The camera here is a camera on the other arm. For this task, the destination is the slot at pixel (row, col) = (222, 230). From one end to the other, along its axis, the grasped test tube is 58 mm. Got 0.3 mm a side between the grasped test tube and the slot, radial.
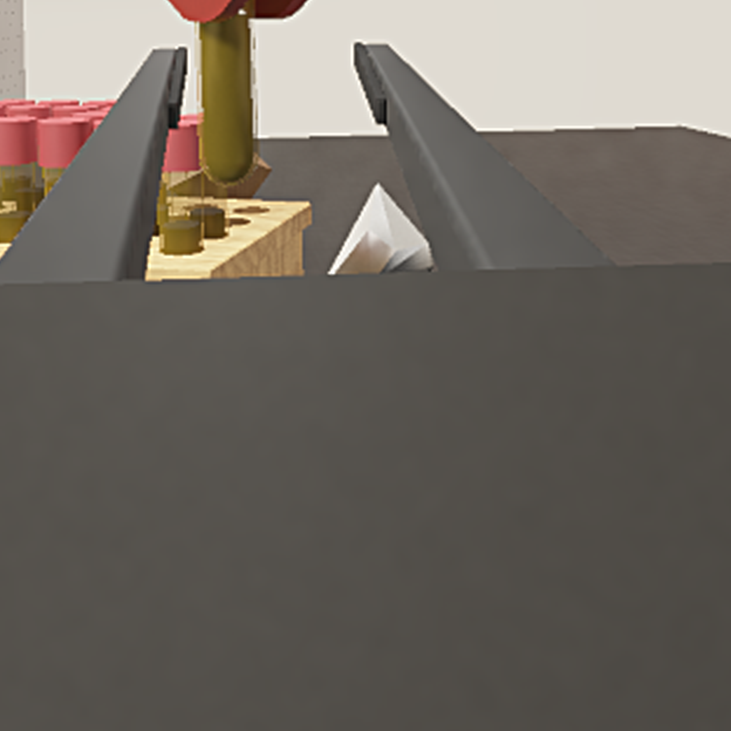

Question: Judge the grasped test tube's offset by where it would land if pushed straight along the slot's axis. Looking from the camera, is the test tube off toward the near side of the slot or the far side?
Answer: Near side
